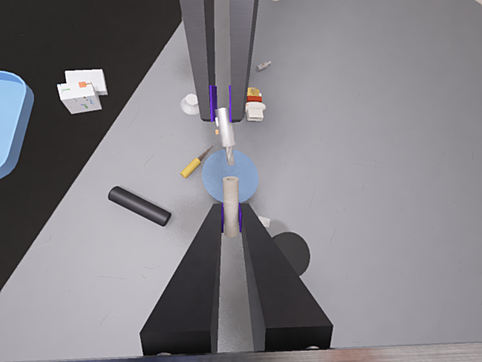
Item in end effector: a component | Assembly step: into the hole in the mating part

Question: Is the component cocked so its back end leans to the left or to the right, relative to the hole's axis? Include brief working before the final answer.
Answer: Tip at (231, 164)
30 mm back along its center line: (224, 119)
If it were straight, that would be at (230, 119)
The difference has a component of 6.7 px to the left
At about 1.56 px/mm, that's 6.7 / 1.56 = 4.3 mm
Its back end leans asin(4.3 / 30) = 8° that way, so its tip points to the right
So: left

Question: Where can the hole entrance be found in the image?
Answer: (230, 179)

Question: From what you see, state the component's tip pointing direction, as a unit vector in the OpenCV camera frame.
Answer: [0.14, 0.94, 0.32]

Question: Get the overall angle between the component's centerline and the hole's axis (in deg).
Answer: 9°
